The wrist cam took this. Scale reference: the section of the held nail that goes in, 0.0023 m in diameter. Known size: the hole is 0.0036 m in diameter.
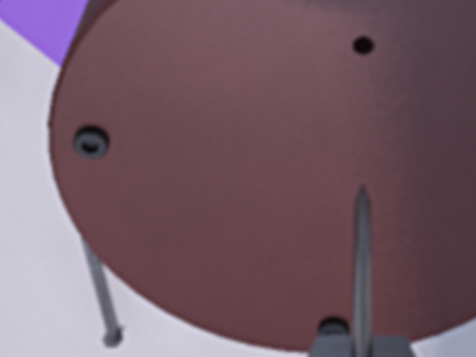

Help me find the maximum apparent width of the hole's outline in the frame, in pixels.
23

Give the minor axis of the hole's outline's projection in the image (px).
19

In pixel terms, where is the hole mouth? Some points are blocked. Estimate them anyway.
(363, 45)

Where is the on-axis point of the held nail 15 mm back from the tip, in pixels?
(362, 274)

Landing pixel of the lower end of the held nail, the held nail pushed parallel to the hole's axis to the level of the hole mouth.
(363, 42)

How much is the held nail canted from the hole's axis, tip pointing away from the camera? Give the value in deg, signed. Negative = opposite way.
0

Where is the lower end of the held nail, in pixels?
(362, 184)

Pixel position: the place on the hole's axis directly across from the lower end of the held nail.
(362, 188)

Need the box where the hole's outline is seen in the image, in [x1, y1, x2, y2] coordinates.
[351, 36, 374, 54]

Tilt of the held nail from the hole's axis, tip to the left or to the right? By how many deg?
0°
